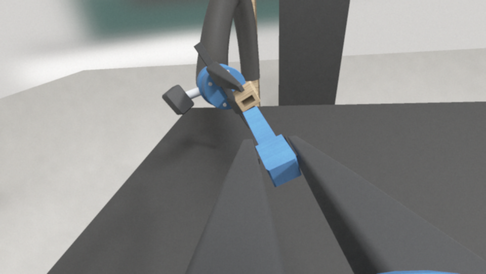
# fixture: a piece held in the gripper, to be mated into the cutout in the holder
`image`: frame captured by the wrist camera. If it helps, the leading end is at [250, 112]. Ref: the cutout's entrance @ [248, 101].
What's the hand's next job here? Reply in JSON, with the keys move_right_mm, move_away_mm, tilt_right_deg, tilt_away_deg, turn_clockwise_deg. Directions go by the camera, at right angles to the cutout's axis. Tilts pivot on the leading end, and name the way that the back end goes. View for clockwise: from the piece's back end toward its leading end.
{"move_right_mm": 0.6, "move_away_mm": -0.3, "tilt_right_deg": -6, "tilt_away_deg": -12, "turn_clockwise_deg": -9}

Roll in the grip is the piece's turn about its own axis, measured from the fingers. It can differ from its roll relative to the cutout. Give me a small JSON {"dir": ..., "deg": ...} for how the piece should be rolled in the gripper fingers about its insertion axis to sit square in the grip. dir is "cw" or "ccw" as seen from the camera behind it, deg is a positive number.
{"dir": "cw", "deg": 19}
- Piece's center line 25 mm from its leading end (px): [260, 129]
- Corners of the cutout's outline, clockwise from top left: [240, 101], [251, 94], [255, 100], [244, 107]
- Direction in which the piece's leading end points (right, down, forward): [-0.23, -0.56, 0.80]

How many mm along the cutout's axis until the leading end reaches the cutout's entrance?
Hard to tell from this far: roughly 12 to 33 mm. A closer look would help.
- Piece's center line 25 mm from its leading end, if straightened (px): [254, 124]
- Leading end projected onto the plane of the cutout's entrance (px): [247, 101]
